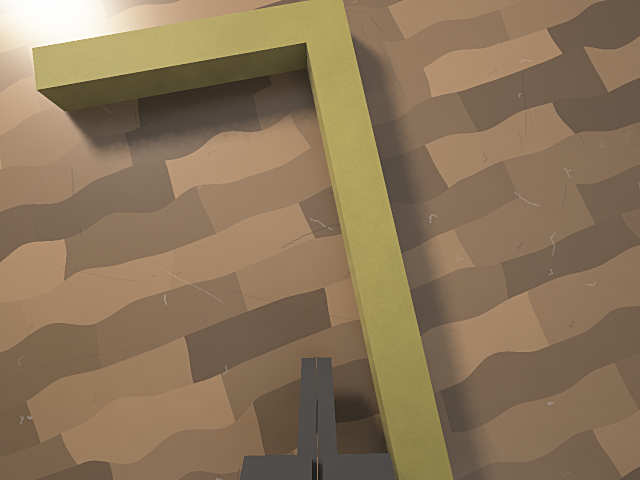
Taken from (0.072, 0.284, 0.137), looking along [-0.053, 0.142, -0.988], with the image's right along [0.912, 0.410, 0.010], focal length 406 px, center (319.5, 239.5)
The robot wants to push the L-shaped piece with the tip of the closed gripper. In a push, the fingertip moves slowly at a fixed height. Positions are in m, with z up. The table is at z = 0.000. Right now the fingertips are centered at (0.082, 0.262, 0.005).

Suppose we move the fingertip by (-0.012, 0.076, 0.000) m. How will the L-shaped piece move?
It slides, and turns counterclockwise by about 20° (seen from above).
